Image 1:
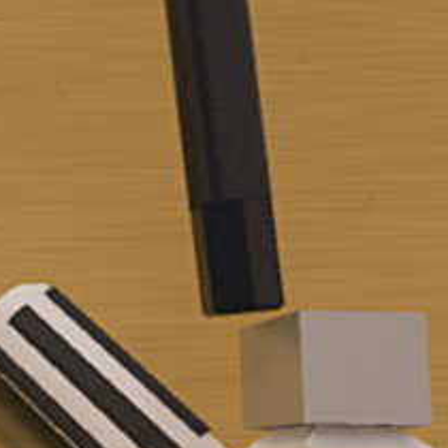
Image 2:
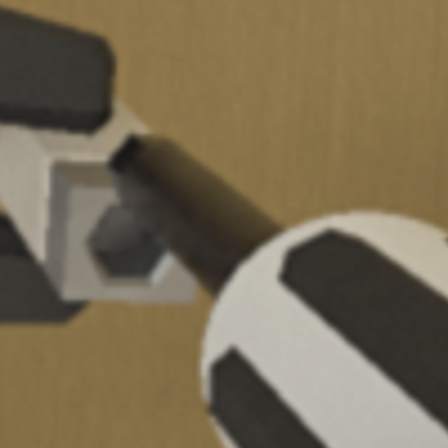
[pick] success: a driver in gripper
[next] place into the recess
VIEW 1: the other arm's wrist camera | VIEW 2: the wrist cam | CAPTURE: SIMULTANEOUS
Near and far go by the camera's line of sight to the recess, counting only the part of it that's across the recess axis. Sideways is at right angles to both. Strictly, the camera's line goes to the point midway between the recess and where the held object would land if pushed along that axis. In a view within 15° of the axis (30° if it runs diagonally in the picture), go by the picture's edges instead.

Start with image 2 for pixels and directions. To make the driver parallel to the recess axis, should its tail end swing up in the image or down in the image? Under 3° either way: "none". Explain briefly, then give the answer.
Tip at (143, 168)
50 mm back along its center line: (258, 272)
If it were straight, that would be at (305, 352)
The difference has a component of 77.2 px up in the image
At about 13.53 px/mm, that's 77.2 / 13.53 = 5.7 mm
Its tail end leans asin(5.7 / 50) = 7° that way, so its tip points down in the image
Answer: down
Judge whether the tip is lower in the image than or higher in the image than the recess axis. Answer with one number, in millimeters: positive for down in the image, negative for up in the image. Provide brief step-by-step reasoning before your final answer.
Tip at (143, 168), recess at (133, 245)
Gap along the axis ≈ 0.6 mm
Pushed straight in, it lands at (142, 166)
Its miss has a component of 78.8 px up in the image
Scale that way ≈ 10.57 px/mm
Offset = 78.8 / 10.57 = 7.5 mm
Answer: -7.5
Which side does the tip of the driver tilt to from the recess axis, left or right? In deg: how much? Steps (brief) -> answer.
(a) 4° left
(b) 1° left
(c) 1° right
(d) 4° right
Tip at (143, 168)
50 mm back along its center line: (258, 272)
If it were straight, that would be at (305, 352)
The difference has a component of 50.8 px left
At about 14.4 px/mm, that's 50.8 / 14.4 = 3.5 mm
Its tail end leans asin(3.5 / 50) = 4° that way, so its tip points right
Answer: d
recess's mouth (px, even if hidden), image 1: (327, 321)
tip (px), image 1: (243, 313)
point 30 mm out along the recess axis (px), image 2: (217, 354)
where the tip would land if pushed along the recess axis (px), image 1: (243, 319)
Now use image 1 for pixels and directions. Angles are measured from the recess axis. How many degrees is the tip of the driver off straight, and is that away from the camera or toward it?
7°, away from the camera
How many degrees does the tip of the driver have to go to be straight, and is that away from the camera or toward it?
7°, toward the camera
